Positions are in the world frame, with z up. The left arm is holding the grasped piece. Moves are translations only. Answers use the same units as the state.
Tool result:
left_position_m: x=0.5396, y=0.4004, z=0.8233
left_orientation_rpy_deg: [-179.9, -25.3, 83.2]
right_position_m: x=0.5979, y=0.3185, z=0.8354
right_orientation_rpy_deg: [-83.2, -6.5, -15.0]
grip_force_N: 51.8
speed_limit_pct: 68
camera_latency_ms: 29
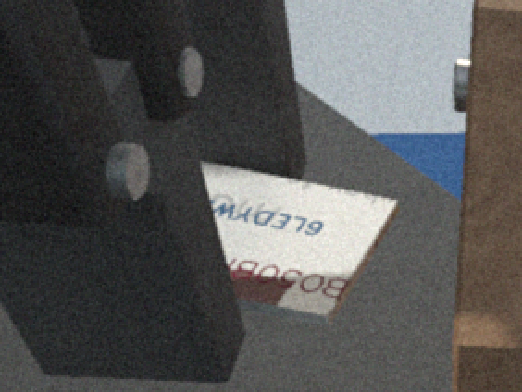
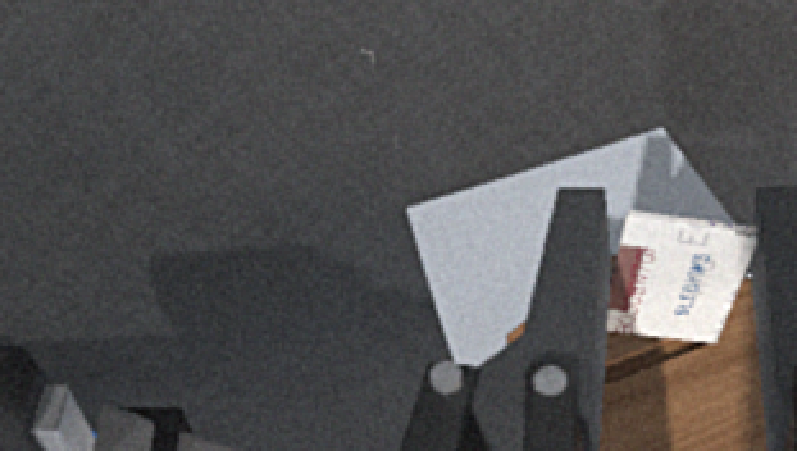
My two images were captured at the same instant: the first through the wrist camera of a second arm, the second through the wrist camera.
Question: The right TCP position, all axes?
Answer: x=0.5979, y=0.3185, z=0.8354
